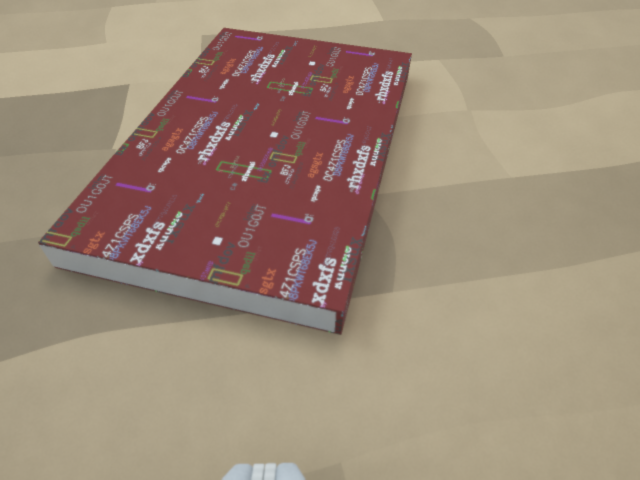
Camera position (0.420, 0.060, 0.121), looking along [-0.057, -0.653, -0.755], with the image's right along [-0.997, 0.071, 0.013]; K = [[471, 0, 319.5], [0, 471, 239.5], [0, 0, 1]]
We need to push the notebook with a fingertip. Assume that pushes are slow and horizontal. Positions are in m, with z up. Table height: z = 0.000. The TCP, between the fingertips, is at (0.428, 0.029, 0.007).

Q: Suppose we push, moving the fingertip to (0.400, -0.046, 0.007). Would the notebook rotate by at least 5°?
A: Yes

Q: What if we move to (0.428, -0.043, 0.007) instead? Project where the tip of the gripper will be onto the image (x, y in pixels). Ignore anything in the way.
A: (266, 233)

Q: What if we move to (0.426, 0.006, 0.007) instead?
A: (275, 377)

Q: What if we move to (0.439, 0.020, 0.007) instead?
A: (219, 437)

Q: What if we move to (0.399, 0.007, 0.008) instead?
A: (380, 369)
